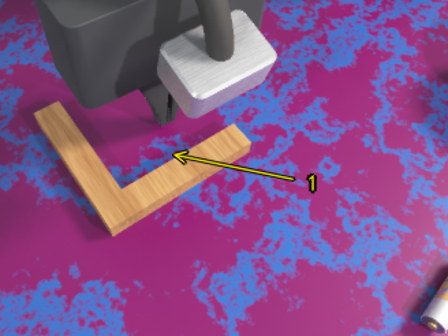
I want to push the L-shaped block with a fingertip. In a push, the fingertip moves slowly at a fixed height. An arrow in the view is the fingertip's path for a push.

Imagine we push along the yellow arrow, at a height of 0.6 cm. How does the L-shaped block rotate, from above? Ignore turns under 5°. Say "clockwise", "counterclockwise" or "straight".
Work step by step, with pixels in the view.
The push goes from [293, 179] to [174, 154].
In the view, it goes mostly left.
The center of mass is at [132, 166].
The push's line passes above the center of mass.
Pushing left, above the center of mass, turns it counterclockwise.
Answer: counterclockwise
